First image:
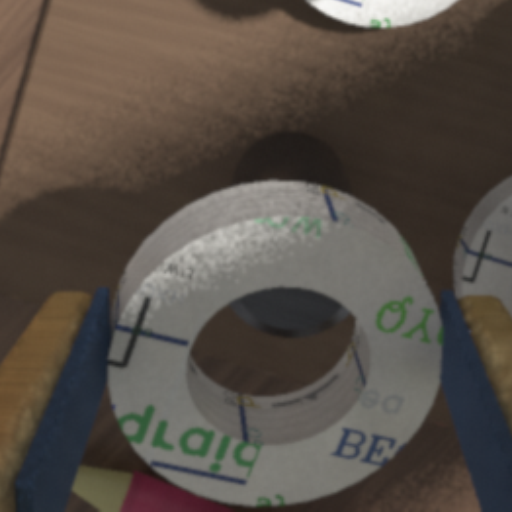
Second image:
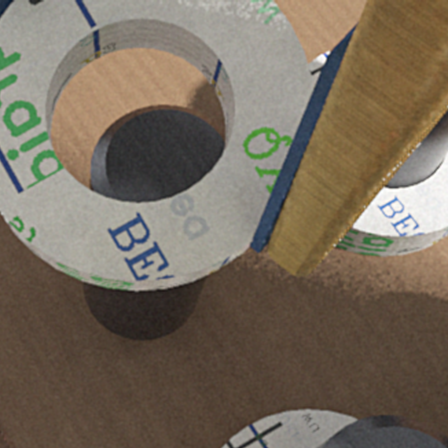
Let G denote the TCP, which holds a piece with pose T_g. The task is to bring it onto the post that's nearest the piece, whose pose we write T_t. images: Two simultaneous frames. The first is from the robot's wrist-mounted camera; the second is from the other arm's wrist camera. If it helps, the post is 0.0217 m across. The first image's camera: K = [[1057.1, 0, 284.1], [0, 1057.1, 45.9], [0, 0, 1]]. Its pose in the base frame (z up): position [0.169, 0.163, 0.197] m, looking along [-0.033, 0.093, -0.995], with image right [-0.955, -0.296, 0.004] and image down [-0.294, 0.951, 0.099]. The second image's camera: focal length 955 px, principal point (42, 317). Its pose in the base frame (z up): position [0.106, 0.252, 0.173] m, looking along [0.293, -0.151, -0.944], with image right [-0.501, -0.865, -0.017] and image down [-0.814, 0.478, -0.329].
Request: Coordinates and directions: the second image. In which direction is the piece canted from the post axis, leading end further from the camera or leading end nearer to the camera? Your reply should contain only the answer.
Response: Further

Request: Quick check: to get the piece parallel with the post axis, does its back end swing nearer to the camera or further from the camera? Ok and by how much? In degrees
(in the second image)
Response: Further, 14 deg

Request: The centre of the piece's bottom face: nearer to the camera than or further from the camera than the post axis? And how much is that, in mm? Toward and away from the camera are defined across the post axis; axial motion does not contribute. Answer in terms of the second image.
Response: Nearer, 2 mm

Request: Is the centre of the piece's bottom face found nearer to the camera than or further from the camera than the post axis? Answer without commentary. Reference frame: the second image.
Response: Nearer
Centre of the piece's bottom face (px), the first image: (270, 323)
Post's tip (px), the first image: (293, 268)
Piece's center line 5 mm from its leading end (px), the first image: (275, 345)
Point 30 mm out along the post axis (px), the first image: (296, 351)
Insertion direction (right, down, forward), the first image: [0.00, -0.10, 1.00]
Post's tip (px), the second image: (167, 163)
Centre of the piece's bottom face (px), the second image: (137, 132)
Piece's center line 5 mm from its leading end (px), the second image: (138, 121)
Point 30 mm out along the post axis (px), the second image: (196, 33)
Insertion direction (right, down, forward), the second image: [0.02, 0.33, 0.94]
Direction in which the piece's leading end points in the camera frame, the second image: [0.08, 0.09, 0.99]
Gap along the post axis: 10 mm
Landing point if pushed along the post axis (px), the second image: (132, 170)
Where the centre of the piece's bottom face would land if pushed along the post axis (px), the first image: (271, 297)

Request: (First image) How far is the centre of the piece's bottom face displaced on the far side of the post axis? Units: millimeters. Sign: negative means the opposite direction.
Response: 4

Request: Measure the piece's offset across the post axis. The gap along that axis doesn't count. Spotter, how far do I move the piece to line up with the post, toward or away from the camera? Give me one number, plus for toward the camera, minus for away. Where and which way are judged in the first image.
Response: +4 mm
